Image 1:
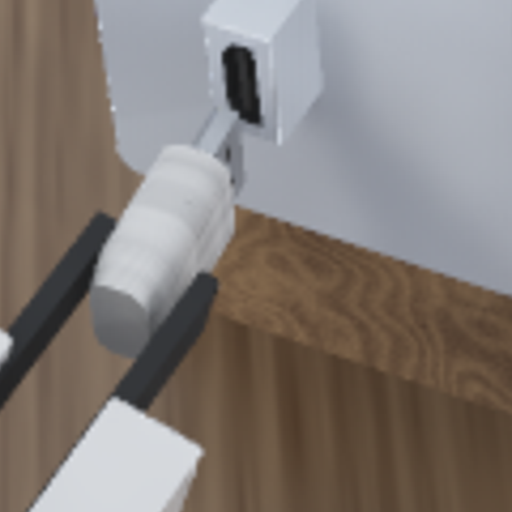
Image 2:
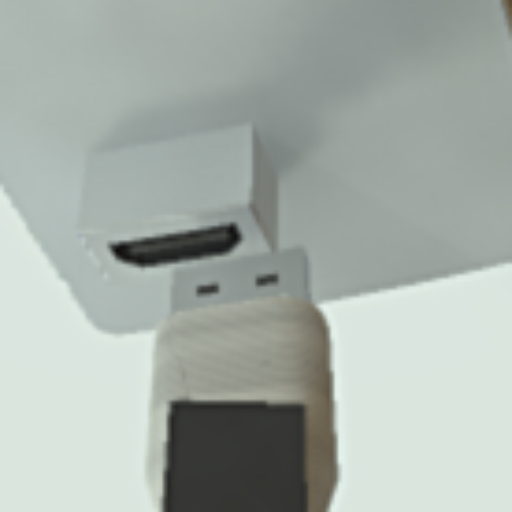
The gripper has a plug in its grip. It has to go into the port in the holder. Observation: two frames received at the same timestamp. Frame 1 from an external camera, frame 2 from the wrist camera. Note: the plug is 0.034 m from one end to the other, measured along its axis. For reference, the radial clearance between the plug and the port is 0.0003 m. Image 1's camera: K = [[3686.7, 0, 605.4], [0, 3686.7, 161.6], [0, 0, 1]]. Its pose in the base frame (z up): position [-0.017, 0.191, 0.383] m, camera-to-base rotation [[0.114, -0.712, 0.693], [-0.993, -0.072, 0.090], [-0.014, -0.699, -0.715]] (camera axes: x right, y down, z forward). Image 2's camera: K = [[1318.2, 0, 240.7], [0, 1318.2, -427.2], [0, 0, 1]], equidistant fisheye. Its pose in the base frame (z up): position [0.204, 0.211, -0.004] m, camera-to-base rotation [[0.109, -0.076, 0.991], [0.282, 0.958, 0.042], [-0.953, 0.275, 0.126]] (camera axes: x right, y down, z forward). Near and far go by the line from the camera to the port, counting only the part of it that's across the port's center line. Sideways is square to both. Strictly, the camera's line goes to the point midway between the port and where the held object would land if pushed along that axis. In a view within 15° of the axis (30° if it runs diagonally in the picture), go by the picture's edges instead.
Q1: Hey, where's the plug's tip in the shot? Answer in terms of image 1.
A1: (227, 142)

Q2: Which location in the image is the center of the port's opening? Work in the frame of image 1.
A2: (241, 83)

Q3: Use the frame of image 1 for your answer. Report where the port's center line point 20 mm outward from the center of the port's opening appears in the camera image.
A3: (167, 182)

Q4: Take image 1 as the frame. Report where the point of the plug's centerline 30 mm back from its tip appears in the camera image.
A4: (131, 303)

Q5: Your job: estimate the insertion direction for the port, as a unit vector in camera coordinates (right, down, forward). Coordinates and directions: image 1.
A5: [0.42, -0.65, 0.63]

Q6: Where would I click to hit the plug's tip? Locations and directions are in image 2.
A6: (243, 269)

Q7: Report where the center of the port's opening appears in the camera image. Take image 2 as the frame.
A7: (177, 247)

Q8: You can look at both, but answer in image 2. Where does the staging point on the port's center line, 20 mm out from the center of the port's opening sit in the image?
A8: (167, 397)

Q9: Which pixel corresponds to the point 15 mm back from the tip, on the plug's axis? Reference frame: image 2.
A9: (242, 377)

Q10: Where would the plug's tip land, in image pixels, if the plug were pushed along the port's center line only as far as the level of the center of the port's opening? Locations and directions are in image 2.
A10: (243, 239)

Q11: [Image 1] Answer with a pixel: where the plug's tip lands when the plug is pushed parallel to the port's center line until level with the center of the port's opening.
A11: (243, 121)

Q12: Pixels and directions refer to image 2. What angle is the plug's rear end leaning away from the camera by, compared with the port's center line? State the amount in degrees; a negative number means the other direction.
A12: -4.5

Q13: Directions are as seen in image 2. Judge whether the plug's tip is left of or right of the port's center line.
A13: Right

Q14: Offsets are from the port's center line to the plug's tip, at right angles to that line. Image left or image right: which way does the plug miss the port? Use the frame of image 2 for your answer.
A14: Image right

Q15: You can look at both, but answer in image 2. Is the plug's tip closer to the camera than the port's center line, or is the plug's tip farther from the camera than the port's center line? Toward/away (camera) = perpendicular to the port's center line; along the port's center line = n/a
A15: Closer

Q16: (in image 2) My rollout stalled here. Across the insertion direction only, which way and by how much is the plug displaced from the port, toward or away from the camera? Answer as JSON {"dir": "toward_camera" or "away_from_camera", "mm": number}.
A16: {"dir": "toward_camera", "mm": 2.1}

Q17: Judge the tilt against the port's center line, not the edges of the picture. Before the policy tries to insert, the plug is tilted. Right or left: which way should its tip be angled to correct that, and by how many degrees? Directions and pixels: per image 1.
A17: Right, 4.5 degrees

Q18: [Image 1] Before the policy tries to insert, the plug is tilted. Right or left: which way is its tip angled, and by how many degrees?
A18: Left, 4.5 degrees

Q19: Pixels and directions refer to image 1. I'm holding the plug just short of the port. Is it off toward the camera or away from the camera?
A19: It's off away from the camera.
